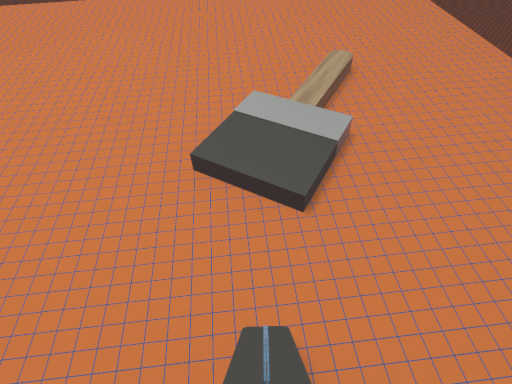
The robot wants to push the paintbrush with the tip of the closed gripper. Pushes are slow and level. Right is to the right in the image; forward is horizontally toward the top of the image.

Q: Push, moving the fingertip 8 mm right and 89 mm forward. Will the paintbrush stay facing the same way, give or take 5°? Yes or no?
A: Yes

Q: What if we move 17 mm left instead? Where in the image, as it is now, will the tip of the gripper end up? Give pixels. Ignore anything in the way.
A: (218, 331)

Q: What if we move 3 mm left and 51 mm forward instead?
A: (256, 218)

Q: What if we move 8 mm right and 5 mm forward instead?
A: (287, 317)

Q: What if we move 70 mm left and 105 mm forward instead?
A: (140, 146)

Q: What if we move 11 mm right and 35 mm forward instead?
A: (290, 247)
